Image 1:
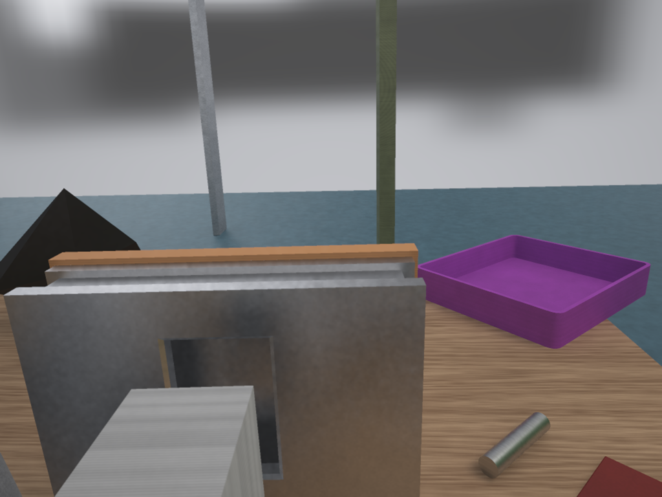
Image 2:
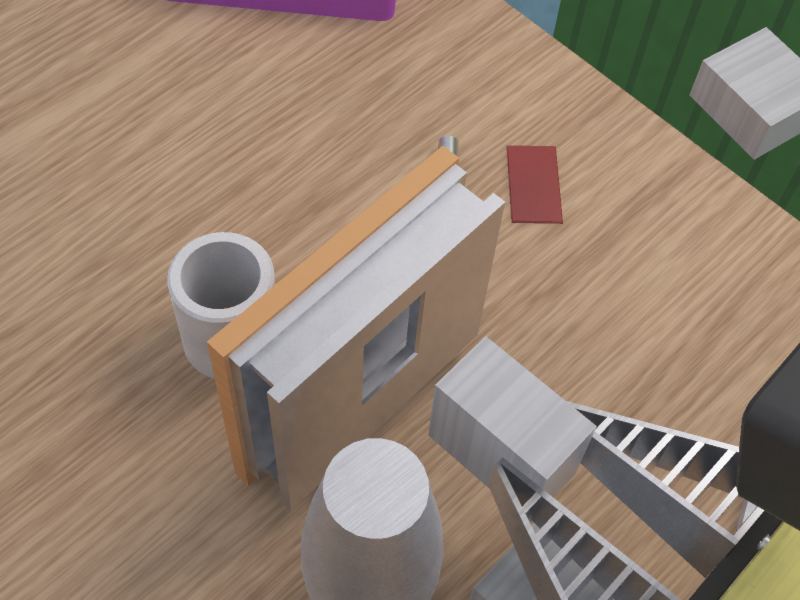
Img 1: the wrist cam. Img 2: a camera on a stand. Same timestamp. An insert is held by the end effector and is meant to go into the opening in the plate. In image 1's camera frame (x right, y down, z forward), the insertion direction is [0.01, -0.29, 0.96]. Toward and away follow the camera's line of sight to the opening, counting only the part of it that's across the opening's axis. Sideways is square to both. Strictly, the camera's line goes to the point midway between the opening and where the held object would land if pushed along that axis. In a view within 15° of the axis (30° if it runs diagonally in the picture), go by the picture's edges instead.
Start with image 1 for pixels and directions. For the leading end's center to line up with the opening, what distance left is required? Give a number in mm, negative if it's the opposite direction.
+0.3
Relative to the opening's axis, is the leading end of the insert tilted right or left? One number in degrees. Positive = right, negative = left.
0
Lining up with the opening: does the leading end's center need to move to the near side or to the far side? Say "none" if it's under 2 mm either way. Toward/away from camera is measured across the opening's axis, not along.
Far side
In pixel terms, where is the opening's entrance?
(223, 412)
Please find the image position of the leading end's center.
(204, 469)
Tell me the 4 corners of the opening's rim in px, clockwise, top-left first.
(162, 342), (268, 339), (279, 476), (182, 478)
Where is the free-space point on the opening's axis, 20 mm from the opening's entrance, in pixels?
(201, 472)
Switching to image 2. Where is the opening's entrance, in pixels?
(392, 350)
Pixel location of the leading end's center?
(456, 387)
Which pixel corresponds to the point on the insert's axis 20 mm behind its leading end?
(504, 428)
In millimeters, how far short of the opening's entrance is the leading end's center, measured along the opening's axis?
24.7 mm
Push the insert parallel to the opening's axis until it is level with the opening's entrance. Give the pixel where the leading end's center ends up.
(398, 338)
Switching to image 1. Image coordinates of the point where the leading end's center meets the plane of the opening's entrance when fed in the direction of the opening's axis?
(231, 395)
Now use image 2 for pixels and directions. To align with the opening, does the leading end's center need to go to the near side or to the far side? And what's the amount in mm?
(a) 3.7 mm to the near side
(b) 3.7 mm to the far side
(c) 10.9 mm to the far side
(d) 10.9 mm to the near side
b
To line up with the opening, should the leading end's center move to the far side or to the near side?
Far side
